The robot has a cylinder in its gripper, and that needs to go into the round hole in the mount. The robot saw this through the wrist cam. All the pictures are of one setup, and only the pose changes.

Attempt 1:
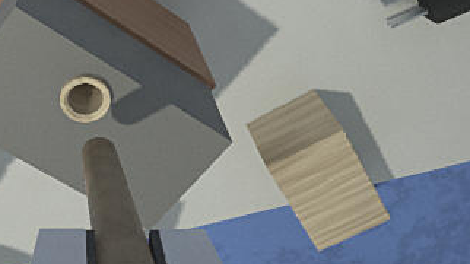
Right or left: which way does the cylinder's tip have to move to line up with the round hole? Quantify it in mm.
Left, 3 mm
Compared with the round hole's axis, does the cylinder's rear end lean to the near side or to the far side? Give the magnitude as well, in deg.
Near side, 17°
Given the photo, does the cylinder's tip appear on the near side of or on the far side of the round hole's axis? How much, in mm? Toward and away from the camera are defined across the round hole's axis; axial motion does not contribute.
Far side, 6 mm
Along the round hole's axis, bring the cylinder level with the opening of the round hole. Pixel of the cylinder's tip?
(96, 115)

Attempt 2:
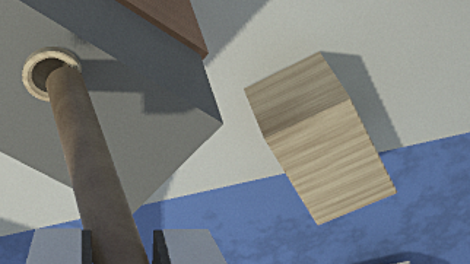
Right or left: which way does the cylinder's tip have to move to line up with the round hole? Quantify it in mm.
Left, 4 mm
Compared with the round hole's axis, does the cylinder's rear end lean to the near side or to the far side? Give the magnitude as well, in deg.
0°
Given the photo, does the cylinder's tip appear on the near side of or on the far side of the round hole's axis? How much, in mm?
Far side, 1 mm
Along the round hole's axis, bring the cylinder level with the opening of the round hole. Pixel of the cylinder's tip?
(64, 80)

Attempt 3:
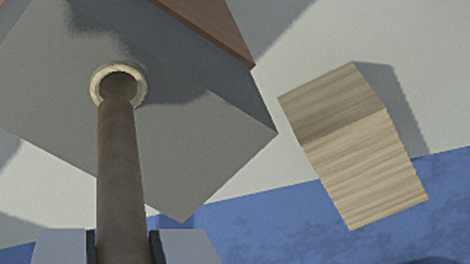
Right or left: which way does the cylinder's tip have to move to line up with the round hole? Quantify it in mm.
Right, 2 mm
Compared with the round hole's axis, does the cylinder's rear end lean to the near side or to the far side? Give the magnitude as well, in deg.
Near side, 9°
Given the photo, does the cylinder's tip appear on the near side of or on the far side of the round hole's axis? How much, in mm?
Far side, 4 mm
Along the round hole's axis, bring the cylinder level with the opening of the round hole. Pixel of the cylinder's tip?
(114, 102)

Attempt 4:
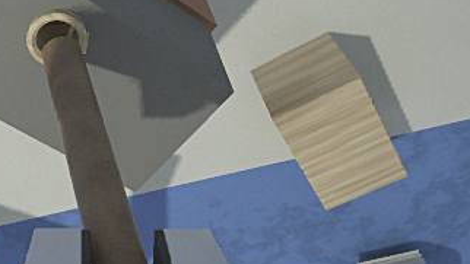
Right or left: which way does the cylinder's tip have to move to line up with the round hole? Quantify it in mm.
Left, 1 mm
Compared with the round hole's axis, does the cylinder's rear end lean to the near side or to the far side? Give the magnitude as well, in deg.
Far side, 12°
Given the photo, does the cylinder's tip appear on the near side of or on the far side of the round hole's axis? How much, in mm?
Far side, 1 mm
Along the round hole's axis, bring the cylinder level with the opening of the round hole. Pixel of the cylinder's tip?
(61, 45)

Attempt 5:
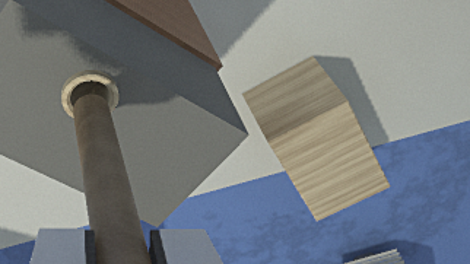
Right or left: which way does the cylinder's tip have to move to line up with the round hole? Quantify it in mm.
0 mm
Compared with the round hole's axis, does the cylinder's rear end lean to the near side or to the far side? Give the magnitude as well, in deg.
Near side, 9°
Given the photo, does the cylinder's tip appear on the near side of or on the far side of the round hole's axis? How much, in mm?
Far side, 2 mm
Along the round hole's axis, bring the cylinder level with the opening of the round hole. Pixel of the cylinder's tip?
(90, 105)
